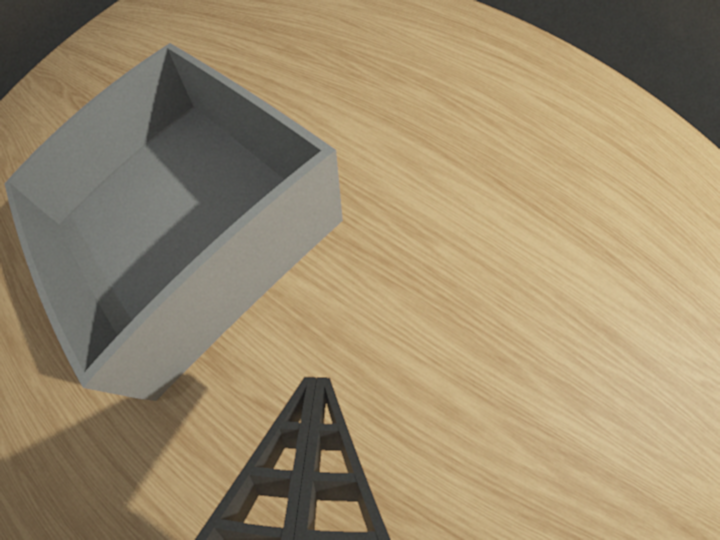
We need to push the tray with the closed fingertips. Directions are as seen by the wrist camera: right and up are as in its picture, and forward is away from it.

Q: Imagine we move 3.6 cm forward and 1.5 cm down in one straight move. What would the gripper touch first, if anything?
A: Nothing

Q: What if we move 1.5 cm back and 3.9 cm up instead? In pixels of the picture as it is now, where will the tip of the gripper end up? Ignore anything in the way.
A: (310, 263)
